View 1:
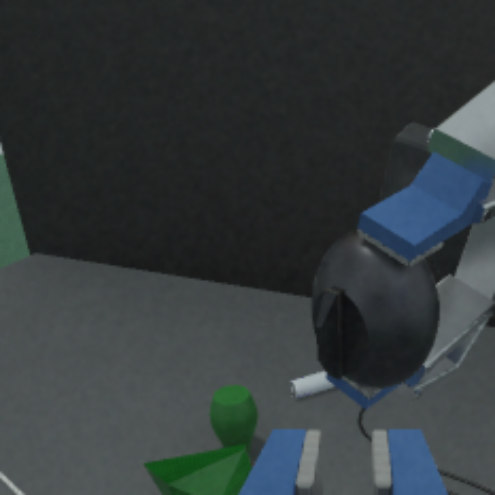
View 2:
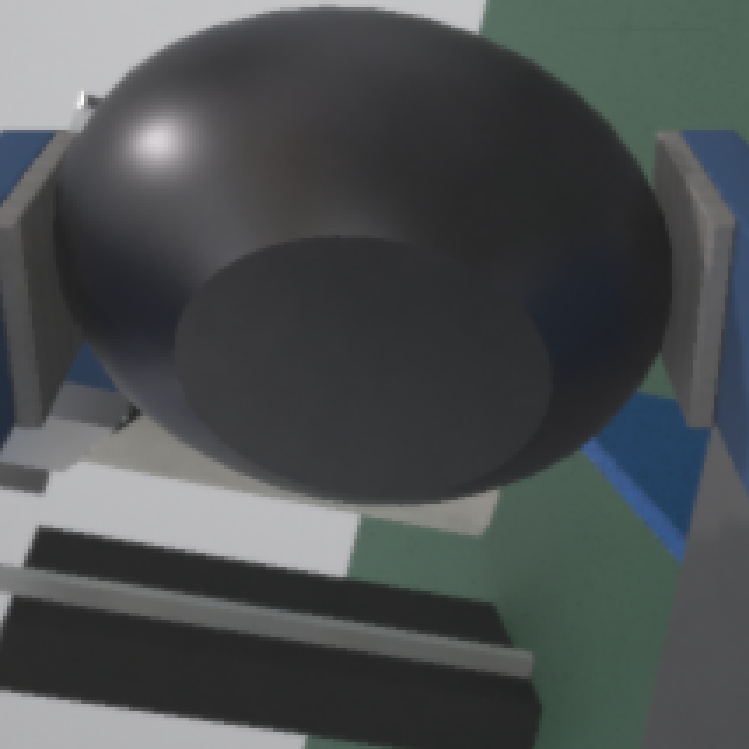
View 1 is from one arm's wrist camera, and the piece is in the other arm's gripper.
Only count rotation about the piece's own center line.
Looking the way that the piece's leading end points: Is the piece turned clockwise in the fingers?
yes

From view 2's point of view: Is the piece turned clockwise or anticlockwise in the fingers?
clockwise

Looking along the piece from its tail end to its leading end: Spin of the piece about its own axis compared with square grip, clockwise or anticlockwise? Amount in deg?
15° clockwise

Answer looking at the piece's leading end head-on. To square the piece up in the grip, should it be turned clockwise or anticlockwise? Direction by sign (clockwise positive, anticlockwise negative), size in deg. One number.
15
